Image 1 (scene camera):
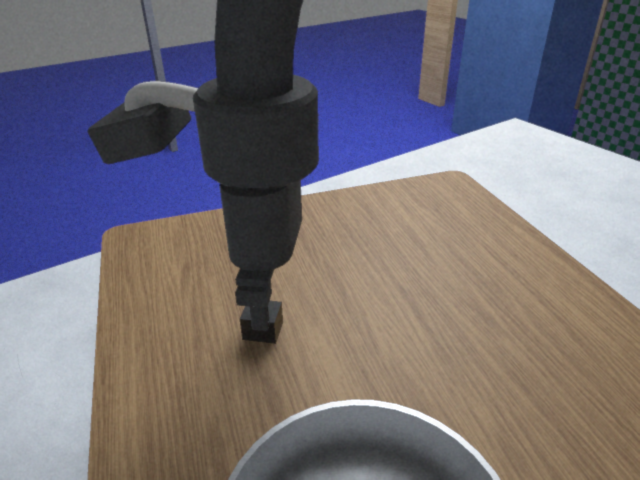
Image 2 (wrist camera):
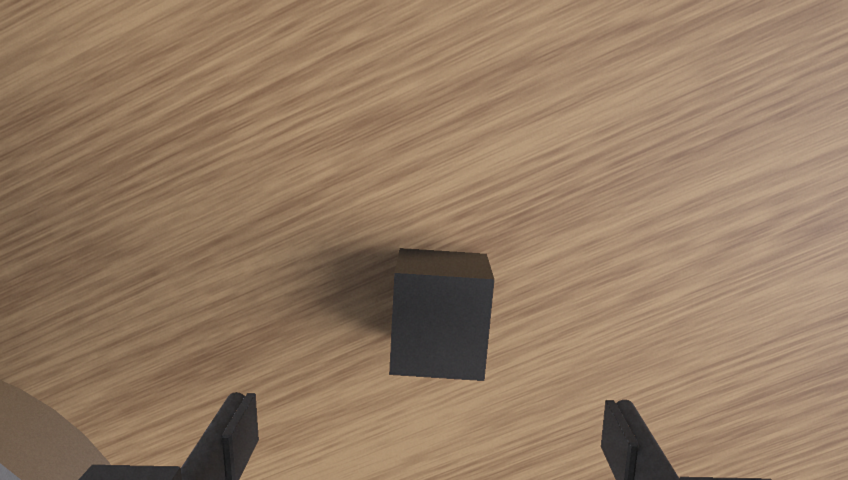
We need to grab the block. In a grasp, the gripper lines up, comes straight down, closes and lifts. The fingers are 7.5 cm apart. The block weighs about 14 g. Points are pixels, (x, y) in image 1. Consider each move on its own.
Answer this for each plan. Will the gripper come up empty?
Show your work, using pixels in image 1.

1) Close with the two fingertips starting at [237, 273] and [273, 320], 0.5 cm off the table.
Way in: a finger hits the block at [279, 303].
Answer: Yes.

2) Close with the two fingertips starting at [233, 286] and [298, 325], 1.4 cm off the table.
Way in: clear.
The fingers overlap it by 0.8 cm from their tips.
They meet a corner or a slope.
That's too steep for friction to hold.
Answer: Yes.

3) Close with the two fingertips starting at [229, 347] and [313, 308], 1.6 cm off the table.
Way in: clear.
The fingers overlap it by 0.7 cm from their tips.
They meet a corner or a slope.
That's too steep for friction to hold.
Answer: Yes.

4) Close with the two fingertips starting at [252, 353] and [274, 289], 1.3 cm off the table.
Way in: clear.
The fingers overlap it by 0.9 cm from their tips.
Width at the pads: 2.4 cm
Once gripped, the pads press on it head-on.
Weight: about 14 g
Center of mass: [262, 320], 0.2 cm horizontally from the middle of where it's gripped
The pads can hold that.
Answer: No.

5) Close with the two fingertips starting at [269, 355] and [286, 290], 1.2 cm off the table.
Way in: clear.
The fingers overlap it by 1.0 cm from their tips.
Width at the pads: 2.4 cm
Once gripped, the pads press on it head-on.
Weight: about 14 g
Center of mass: [262, 320], 1.2 cm horizontally from the middle of where it's gripped
The pads can hold that.
Answer: No.

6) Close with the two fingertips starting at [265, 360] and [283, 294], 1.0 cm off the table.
Way in: clear.
The fingers overlap it by 1.2 cm from their tips.
Width at the pads: 2.4 cm
Once gripped, the pads press on it head-on.
Weight: about 14 g
Center of mass: [262, 320], 1.1 cm horizontally from the middle of where it's gripped
The pads can hold that.
Answer: No.

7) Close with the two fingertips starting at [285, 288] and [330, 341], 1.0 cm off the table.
Way in: clear.
Between the pads: nothing. They close 1.1 cm to the side of it.
Answer: Yes.

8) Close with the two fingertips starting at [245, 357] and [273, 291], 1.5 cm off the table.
Way in: clear.
The fingers overlap it by 0.7 cm from their tips.
Width at the pads: 2.5 cm
Once gripped, the pads press on it head-on.
Weight: about 14 g
Center of mass: [262, 320], 0.1 cm horizontally from the middle of where it's gripped
The pads can hold that.
Answer: No.
